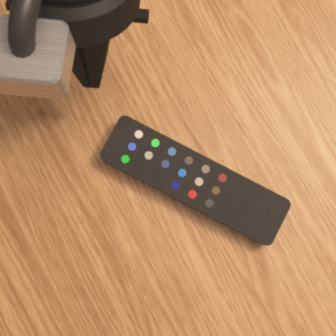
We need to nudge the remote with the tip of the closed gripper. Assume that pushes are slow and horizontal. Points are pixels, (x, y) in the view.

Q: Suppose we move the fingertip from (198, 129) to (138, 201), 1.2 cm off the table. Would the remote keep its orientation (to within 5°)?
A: No.
